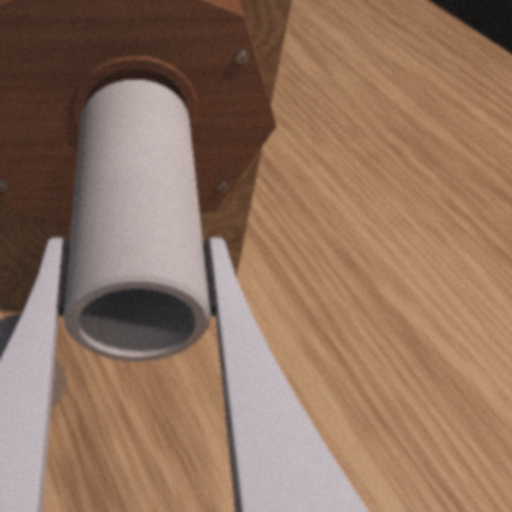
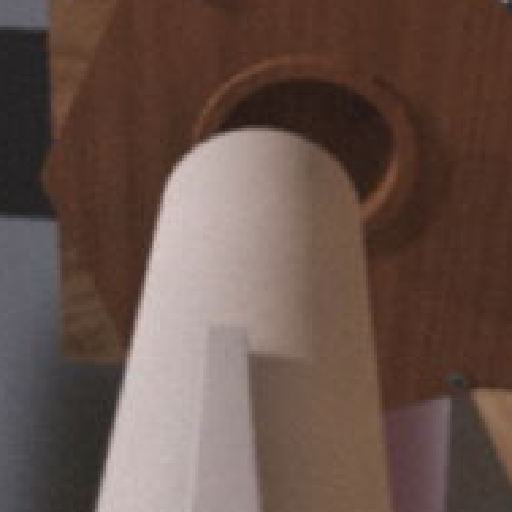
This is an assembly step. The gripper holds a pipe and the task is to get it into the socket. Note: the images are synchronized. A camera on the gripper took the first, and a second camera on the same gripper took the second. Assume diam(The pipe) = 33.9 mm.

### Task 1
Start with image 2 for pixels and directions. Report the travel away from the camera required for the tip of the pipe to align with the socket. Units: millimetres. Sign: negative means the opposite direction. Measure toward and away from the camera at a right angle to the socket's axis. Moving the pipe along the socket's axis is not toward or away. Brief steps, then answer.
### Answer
Image 2: tip at (260,215), socket at (304,160)
Image 1: tip at (134,126), socket at (135,112)
Let g be the gap along the axis, d the offset away from image 2's camera, and s the offset to the right in image 2
s ≈ -7.7 mm
In image 2 it looks 9.2 mm out along the axis: 0.53 g + 0.85 d + 0.03 s = 9.2
In image 1 it looks -0.2 mm across the axis (right is positive): -1.0 d + 0.01 s = -0.2
Solving: g = 17.6 mm, d = 0.1 mm
Answer: -0.1

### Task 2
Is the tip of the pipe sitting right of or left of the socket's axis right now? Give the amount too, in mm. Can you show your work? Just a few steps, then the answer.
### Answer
Tip at (260,215), socket at (304,160)
Gap along the axis ≈ 17.7 mm
Pushed straight in, it lands at (263,159)
Its miss has a component of 41.1 px left
Scale that way ≈ 5.33 px/mm
Offset = 41.1 / 5.33 = 7.7 mm
Answer: 7.7 mm left
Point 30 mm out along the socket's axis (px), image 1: (135,171)
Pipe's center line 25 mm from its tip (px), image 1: (135,180)
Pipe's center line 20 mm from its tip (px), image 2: (256,292)
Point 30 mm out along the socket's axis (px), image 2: (306,262)
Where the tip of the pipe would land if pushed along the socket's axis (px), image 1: (134,93)
